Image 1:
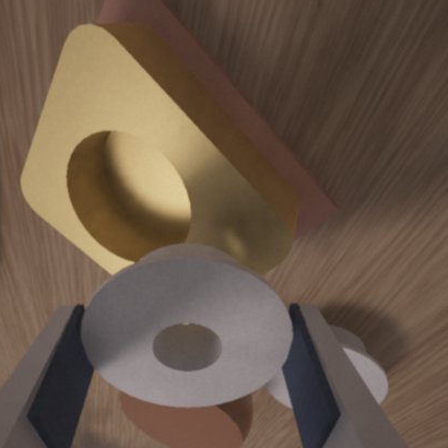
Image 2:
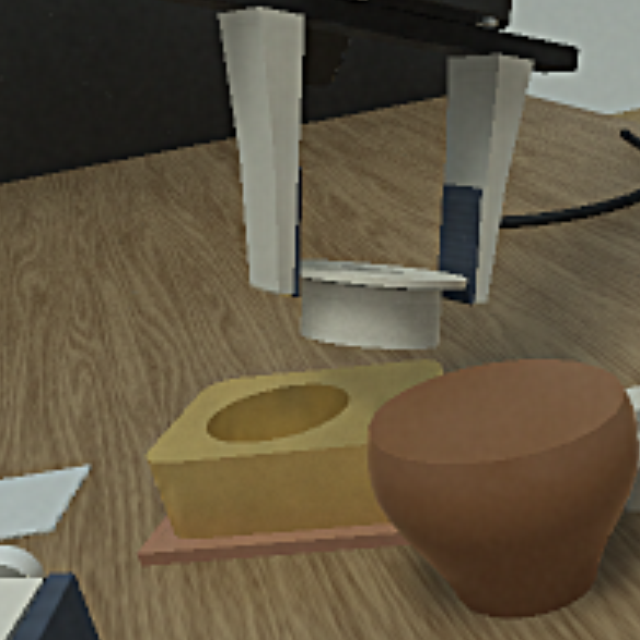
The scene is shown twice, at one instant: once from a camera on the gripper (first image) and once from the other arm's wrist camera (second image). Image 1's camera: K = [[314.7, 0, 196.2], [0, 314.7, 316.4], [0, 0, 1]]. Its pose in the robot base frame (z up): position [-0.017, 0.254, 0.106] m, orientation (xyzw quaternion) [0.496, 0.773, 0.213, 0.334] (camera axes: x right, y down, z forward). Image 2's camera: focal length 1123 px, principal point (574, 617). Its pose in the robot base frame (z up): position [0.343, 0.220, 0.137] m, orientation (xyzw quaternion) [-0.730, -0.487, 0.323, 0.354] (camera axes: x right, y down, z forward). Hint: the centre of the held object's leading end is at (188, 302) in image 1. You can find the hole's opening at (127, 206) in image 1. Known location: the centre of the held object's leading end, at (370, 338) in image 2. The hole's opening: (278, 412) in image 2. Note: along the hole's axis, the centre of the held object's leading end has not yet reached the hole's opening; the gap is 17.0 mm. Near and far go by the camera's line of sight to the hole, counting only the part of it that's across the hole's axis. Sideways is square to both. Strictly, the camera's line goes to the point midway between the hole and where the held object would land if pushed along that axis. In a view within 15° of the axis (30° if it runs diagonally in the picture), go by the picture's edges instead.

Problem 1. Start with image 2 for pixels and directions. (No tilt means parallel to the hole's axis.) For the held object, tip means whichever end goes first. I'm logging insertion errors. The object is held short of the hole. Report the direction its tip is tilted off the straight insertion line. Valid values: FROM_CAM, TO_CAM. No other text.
TO_CAM
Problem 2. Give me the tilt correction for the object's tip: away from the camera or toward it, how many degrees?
Away from the camera, 9°
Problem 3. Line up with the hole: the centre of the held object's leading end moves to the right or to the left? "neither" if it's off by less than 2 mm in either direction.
Left
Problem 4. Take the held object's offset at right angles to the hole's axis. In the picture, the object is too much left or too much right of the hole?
Too much right
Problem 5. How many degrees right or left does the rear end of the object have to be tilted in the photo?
16° left.
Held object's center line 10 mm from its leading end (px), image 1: (187, 326)
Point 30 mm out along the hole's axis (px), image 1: (67, 261)
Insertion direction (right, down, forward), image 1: [0.31, -0.66, 0.69]
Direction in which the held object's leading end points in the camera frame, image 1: [-0.01, -0.66, 0.75]
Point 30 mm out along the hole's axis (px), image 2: (247, 305)
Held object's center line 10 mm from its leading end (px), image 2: (372, 300)
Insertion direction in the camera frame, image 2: [0.13, 0.83, 0.54]
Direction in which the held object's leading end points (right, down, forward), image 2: [-0.10, 0.93, 0.34]
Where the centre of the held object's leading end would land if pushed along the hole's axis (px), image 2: (384, 398)
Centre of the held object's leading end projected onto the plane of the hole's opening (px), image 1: (205, 268)
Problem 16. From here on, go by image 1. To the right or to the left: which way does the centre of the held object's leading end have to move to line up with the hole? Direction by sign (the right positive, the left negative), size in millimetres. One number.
-29.8
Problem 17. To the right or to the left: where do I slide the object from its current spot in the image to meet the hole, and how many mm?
To the left, 29.8 mm
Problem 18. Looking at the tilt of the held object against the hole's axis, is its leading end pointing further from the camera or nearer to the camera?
Further
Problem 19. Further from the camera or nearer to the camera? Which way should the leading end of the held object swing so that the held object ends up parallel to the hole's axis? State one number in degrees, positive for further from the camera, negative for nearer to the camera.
-13
